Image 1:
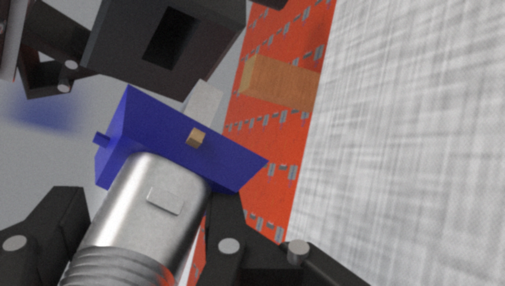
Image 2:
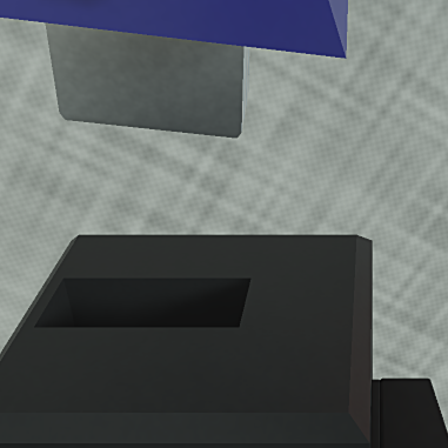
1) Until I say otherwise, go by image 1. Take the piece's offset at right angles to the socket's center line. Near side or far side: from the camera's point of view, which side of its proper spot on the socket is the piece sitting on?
Far side
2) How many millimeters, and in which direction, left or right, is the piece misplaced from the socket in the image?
11.9 mm, right
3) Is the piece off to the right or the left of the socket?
It's off to the right.
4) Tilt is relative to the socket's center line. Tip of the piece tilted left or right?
Right
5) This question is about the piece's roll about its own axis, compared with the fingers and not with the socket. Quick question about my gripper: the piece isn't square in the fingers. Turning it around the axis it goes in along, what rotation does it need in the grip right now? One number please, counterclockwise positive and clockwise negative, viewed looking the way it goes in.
27°
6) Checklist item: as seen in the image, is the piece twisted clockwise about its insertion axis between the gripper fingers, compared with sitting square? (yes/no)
Yes
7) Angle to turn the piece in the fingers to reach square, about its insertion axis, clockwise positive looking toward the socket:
-27°
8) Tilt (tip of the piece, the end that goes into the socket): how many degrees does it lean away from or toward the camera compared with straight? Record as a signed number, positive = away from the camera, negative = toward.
-4°
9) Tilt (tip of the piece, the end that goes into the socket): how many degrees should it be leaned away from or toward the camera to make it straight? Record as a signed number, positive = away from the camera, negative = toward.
4°
